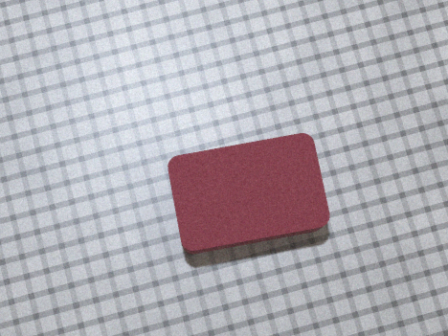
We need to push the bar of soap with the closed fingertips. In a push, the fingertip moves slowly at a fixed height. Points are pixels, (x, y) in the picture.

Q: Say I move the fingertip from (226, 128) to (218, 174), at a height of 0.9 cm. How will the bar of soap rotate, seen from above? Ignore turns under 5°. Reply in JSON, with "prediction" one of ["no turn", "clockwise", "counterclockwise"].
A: {"prediction": "counterclockwise"}

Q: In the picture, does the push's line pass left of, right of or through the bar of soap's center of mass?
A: Left of it

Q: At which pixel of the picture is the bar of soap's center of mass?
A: (247, 194)

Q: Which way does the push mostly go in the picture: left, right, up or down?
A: down
